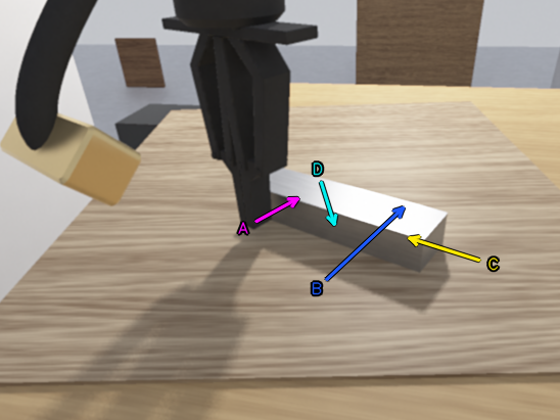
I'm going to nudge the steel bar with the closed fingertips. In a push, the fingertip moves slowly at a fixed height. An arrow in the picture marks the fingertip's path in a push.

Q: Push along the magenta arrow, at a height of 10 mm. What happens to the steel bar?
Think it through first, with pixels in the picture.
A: The push goes from (256, 221) to (297, 198).
In the picture, it goes mostly right.
The center of mass is at (341, 213).
The push's line passes above the center of mass.
Pushing right, above the center of mass, turns it clockwise.
Answer: It slides, and turns clockwise by about 20° (seen from above).
